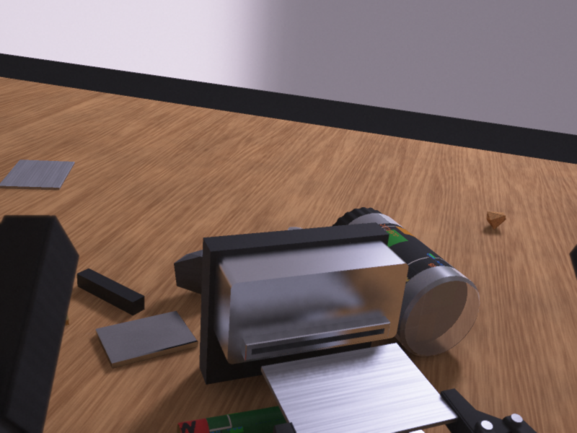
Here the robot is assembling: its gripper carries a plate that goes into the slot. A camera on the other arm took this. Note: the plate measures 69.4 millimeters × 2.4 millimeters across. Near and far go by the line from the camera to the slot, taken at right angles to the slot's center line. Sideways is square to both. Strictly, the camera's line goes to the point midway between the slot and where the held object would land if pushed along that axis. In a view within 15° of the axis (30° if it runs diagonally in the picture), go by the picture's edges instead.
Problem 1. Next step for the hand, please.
It's lined up and straight, so slide it straight in.

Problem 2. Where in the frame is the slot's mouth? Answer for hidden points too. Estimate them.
(320, 341)

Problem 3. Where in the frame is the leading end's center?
(331, 356)

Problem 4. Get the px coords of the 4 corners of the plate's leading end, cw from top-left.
(262, 365), (395, 343), (394, 347), (262, 370)

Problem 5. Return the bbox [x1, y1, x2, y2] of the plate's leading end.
[262, 343, 395, 370]

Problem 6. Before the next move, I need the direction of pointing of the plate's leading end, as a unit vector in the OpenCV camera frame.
[-0.35, -0.42, 0.83]

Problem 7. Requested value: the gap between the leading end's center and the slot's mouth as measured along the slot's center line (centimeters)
1.24

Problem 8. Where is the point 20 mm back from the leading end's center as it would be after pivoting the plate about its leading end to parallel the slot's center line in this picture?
(350, 383)

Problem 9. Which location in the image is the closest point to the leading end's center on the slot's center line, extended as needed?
(331, 356)

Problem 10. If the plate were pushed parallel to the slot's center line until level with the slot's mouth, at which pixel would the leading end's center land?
(320, 340)

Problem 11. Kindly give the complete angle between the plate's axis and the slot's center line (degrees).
1.5
